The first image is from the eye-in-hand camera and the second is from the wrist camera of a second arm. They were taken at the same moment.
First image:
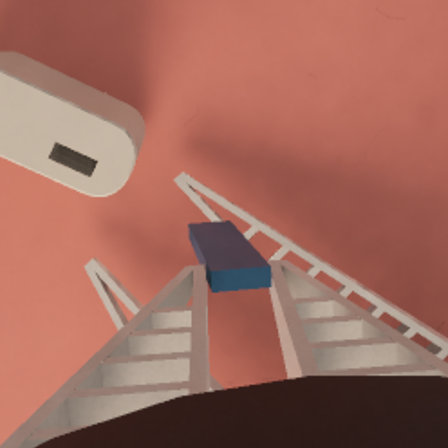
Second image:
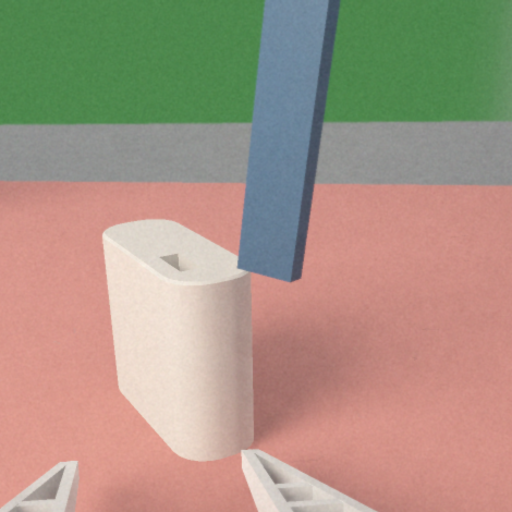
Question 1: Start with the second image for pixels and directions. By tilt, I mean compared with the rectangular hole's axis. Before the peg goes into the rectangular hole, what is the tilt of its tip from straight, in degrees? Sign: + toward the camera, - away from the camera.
+3°

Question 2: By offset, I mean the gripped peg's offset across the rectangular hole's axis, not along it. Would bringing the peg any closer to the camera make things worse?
Yes

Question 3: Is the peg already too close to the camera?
Yes

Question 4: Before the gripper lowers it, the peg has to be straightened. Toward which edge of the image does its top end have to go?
Left

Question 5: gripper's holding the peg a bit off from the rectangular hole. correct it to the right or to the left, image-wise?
to the left

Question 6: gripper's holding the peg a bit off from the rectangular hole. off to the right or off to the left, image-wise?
to the right
